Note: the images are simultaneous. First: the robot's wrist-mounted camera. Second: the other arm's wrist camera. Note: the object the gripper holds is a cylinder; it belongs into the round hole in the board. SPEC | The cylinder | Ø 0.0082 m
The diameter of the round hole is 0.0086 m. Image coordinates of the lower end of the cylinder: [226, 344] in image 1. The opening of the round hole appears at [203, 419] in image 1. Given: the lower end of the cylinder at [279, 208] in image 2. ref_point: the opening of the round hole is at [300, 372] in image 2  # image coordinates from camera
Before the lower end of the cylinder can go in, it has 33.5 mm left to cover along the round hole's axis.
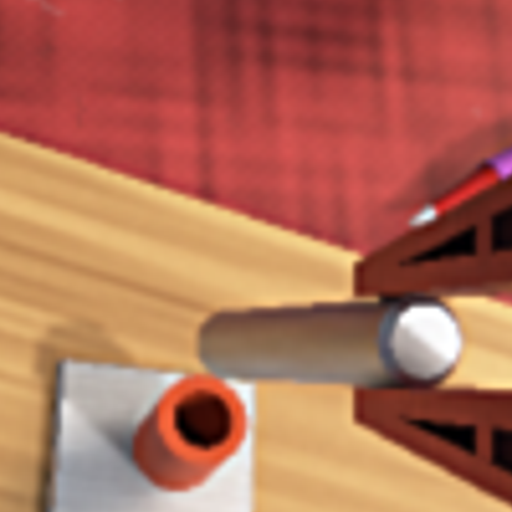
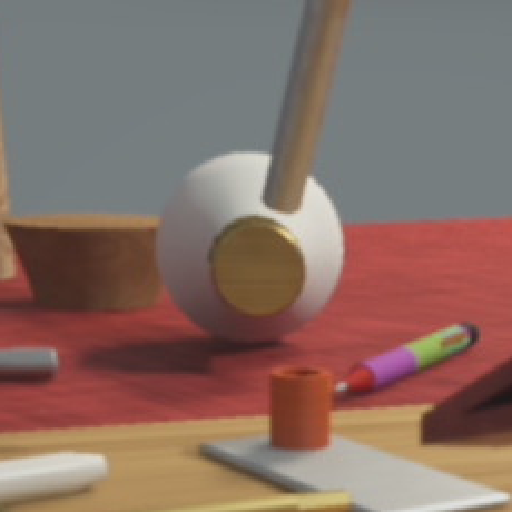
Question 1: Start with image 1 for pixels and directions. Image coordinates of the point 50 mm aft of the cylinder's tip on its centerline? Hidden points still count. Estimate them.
[397, 342]
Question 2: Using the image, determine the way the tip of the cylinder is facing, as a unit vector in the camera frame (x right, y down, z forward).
[-0.35, 0.00, 0.94]
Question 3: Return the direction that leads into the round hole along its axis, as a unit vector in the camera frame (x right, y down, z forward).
[-0.32, 0.32, 0.89]
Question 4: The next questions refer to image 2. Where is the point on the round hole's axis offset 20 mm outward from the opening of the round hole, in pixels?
[301, 275]
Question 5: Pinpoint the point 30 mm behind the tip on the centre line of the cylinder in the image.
[314, 58]
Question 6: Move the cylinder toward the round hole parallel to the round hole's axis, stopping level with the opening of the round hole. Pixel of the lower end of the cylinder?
[278, 375]
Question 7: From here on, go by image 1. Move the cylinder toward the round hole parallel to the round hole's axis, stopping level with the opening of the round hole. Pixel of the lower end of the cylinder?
[158, 424]
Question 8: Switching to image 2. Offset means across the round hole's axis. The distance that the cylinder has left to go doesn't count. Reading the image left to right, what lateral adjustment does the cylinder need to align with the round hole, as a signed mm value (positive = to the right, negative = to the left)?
+4.5 mm
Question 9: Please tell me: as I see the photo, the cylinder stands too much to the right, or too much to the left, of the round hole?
Too much to the left
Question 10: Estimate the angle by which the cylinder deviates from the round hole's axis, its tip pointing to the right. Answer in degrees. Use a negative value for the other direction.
-12
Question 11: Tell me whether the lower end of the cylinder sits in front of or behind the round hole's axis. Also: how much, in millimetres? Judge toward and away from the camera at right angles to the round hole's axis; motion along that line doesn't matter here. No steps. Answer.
In front, 4.6 mm
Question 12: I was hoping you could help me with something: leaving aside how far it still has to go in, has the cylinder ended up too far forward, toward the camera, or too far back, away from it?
forward
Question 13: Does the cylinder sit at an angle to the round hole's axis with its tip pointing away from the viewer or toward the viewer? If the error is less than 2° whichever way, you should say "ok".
Away
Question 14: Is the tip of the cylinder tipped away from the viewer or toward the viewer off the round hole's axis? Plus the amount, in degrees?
Away, 14°
